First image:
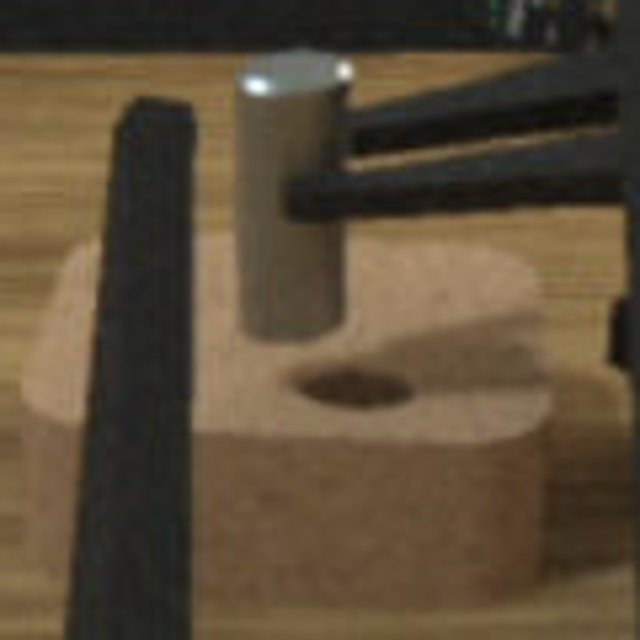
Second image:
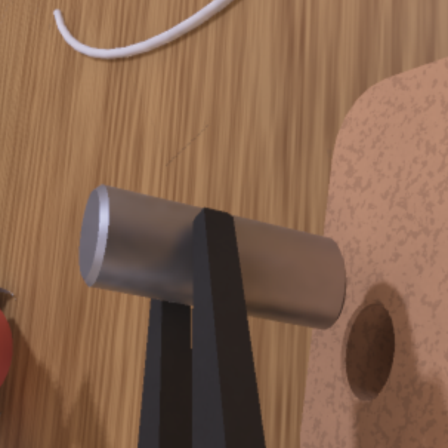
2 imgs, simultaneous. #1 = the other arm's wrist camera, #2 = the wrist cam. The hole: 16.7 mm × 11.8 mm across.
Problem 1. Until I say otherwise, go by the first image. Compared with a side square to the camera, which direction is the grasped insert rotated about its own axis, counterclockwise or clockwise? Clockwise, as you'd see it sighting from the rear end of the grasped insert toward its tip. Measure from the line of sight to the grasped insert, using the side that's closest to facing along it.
counterclockwise
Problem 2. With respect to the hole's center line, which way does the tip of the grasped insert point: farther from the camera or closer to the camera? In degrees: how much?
farther, 7.3°
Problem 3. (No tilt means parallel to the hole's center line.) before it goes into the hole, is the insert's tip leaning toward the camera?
no
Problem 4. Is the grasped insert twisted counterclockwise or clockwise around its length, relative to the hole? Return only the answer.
counterclockwise
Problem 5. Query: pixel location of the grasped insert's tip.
(291, 326)
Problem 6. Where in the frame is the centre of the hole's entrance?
(357, 388)
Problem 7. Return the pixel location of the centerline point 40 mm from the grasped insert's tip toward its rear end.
(292, 81)
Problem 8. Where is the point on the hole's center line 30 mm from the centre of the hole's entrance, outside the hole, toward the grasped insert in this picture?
(363, 200)
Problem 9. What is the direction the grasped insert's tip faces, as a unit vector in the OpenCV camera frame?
[-0.01, 0.91, 0.42]
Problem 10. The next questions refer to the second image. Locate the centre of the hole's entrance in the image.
(366, 351)
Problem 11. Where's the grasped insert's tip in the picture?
(329, 284)
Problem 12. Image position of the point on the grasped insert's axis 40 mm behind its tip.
(102, 236)
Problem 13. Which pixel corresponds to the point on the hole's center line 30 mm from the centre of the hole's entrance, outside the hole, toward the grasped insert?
(220, 324)
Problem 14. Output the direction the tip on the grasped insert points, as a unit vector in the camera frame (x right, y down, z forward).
[0.91, 0.18, 0.37]
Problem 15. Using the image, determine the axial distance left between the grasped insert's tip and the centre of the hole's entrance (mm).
10 mm
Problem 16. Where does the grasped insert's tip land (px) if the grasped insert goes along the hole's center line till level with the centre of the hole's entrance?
(373, 294)
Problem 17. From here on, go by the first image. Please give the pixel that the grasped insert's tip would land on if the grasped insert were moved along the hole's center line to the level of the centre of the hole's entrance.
(290, 385)
